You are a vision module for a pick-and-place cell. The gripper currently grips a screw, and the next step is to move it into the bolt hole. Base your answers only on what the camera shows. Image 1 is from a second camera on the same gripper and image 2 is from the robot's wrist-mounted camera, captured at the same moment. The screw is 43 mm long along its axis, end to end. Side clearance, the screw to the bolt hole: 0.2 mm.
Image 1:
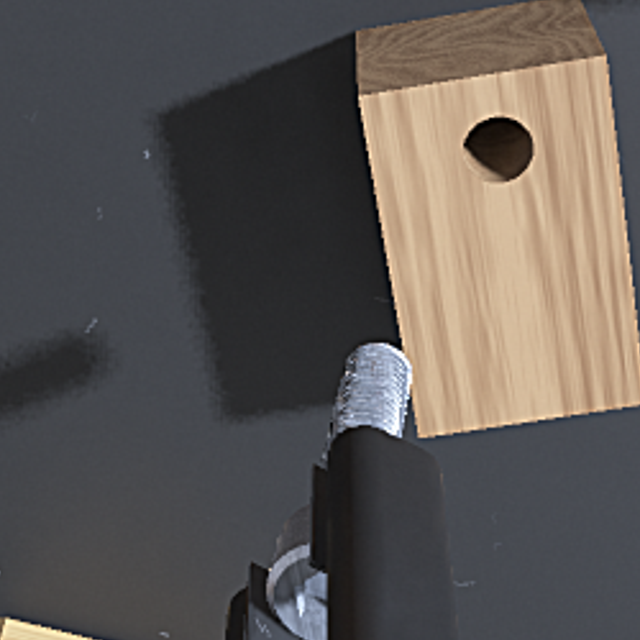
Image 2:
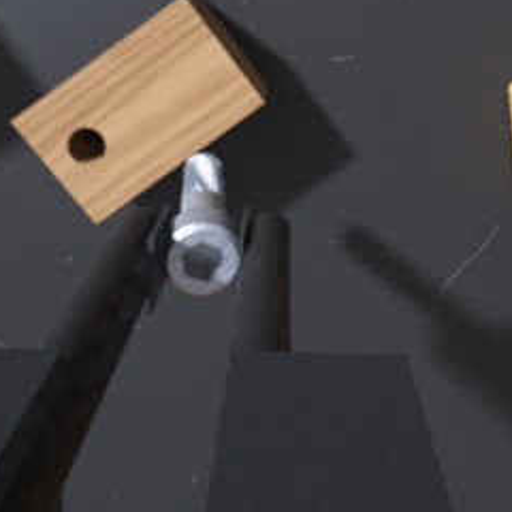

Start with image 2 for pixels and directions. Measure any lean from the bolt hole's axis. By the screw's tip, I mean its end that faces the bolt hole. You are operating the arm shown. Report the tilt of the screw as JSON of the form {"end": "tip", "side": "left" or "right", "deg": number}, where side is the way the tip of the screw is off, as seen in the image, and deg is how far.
{"end": "tip", "side": "left", "deg": 5.6}
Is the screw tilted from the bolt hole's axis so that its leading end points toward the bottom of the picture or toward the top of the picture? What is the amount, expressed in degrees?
5.6° up
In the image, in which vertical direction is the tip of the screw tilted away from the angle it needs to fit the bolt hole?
Up
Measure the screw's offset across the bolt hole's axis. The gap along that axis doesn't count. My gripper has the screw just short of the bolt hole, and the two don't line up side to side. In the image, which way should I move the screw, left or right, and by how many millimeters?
Left, 26.5 mm
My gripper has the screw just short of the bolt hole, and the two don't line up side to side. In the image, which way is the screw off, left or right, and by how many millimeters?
Right, 26.5 mm
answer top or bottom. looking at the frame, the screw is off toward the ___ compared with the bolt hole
bottom
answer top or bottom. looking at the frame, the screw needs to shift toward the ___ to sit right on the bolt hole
top
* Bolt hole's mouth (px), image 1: (498, 150)
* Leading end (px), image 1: (378, 370)
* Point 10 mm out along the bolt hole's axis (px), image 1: (506, 182)
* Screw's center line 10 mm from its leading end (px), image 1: (368, 416)
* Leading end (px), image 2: (203, 170)
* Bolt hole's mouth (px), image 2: (86, 146)
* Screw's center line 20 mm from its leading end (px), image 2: (203, 207)
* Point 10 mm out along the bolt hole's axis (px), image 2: (74, 156)
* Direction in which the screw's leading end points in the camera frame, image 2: [-0.18, -0.27, 0.95]
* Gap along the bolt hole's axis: 12.5 mm
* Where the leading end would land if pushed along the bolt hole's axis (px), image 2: (209, 157)
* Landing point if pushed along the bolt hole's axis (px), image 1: (376, 322)
